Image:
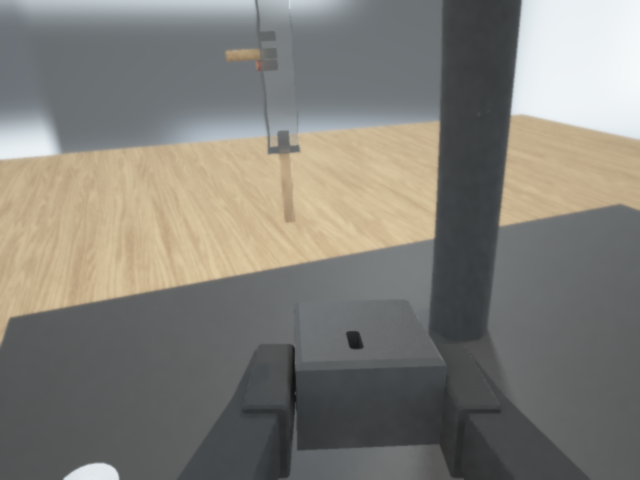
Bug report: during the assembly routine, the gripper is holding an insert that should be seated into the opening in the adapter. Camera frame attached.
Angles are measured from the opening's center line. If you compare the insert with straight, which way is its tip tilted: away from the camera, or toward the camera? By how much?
Away from the camera, 2 degrees

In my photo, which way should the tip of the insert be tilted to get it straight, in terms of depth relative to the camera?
Toward the camera

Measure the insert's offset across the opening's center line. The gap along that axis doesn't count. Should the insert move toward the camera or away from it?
away

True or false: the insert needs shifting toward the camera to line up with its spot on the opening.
False

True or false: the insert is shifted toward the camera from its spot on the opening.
True

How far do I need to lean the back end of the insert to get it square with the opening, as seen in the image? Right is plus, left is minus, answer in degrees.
3°

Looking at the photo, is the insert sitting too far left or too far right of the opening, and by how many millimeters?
Too far left, 12.7 mm

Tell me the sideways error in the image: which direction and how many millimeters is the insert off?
Left, 12.7 mm
